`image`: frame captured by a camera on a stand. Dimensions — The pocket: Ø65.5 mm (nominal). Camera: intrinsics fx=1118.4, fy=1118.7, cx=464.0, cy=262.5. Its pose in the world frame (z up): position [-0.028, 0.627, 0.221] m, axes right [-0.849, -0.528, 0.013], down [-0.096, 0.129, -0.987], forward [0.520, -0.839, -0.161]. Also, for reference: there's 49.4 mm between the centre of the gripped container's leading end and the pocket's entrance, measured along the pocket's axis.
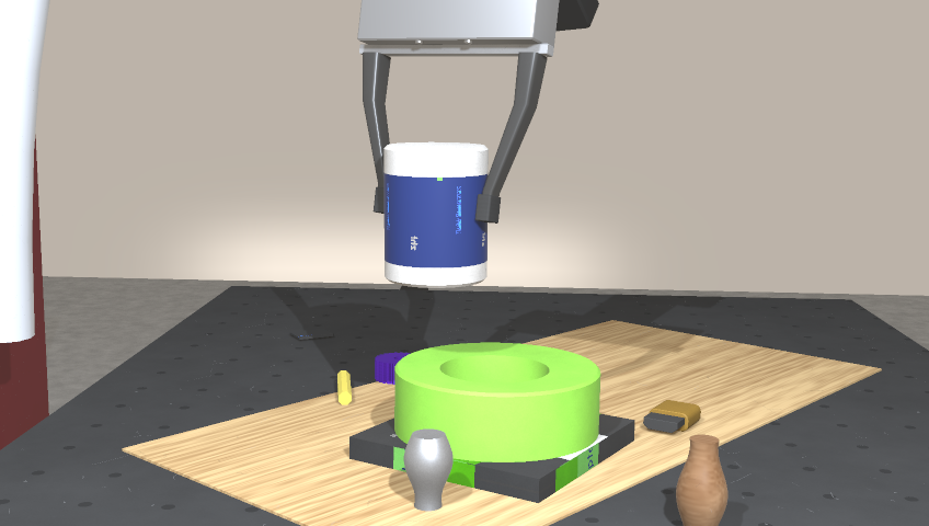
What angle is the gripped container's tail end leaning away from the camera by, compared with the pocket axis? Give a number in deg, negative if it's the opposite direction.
-1

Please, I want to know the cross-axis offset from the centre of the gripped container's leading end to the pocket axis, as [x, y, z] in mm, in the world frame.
[-43.6, 1.7, 0.0]

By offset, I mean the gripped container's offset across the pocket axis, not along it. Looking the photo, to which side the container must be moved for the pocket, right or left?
Right

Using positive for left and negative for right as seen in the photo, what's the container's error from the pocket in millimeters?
+36.2 mm

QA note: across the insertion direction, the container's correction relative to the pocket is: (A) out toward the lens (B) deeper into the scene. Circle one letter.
A

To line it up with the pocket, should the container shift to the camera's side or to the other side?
the camera's side

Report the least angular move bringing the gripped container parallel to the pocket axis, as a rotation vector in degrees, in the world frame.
[1, 0, 0]

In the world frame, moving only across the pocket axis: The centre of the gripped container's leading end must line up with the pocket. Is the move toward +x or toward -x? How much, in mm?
43.6 mm -x

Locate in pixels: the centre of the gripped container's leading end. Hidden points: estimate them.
(435, 278)

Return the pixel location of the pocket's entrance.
(494, 368)

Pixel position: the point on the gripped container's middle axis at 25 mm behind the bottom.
(435, 238)

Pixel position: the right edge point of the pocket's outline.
(549, 369)

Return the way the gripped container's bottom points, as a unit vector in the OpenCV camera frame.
[-0.01, 0.99, 0.17]

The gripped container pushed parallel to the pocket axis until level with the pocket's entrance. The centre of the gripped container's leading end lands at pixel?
(435, 357)

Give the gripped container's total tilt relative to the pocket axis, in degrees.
1
